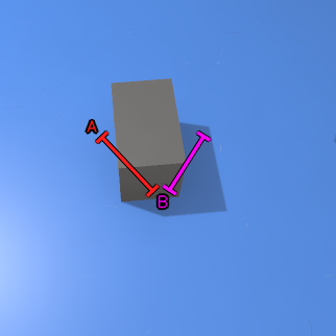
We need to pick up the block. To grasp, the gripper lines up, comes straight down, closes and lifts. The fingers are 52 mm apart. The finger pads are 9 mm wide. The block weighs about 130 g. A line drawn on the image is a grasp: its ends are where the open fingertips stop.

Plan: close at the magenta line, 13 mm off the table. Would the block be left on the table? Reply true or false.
true
